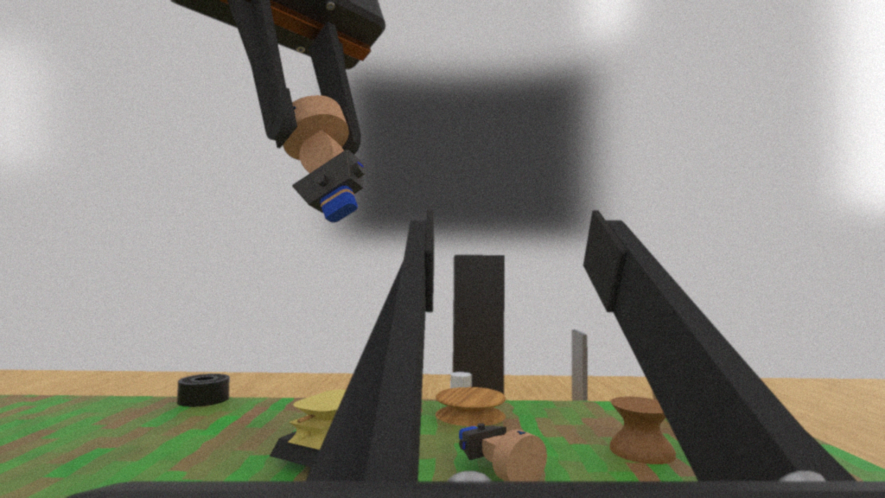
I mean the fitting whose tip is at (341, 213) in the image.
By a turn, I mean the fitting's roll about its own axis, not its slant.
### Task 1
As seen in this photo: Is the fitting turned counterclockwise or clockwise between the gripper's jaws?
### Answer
Clockwise
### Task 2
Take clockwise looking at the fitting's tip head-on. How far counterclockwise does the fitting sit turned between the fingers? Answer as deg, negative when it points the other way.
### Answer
-24
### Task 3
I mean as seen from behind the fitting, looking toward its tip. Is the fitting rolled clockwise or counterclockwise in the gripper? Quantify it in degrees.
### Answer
24 degrees counterclockwise
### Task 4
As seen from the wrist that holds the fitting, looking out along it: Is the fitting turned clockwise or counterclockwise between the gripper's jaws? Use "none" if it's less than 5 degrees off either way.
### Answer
Counterclockwise
